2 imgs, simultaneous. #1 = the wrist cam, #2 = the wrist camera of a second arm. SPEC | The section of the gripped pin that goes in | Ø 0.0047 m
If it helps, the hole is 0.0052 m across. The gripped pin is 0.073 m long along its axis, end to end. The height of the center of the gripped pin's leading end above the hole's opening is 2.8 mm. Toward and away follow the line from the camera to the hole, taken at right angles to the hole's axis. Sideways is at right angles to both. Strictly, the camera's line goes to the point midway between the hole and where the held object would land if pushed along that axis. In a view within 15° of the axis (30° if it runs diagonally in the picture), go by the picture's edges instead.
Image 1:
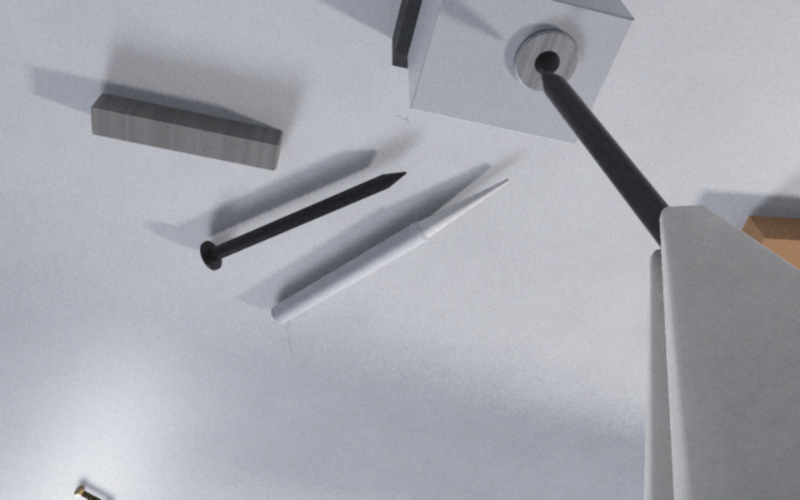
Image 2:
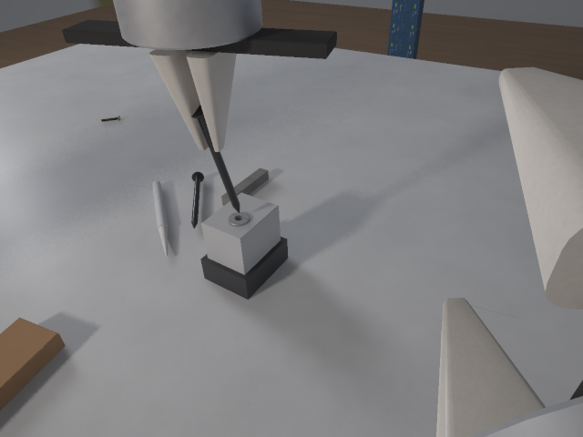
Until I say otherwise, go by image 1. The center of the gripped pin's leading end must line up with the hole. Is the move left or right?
right
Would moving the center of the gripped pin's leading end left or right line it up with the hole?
right
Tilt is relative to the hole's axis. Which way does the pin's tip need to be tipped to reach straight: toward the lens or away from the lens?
Away from the lens, by 10.2°.
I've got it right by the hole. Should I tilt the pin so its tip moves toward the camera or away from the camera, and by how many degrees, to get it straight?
Tip away from the camera, 10.2°
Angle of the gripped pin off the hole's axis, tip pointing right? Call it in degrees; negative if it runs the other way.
-9.5
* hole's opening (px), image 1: (547, 62)
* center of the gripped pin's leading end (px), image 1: (541, 69)
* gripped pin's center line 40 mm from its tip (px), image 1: (637, 192)
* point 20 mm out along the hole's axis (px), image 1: (567, 109)
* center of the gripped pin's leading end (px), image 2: (239, 212)
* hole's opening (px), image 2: (238, 218)
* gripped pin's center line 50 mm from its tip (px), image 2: (213, 147)
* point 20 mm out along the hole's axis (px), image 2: (235, 189)
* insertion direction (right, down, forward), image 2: [0.03, 0.80, 0.60]
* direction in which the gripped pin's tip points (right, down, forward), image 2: [0.18, 0.66, 0.73]
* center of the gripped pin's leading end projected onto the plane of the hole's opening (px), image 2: (239, 216)
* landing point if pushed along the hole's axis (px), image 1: (539, 63)
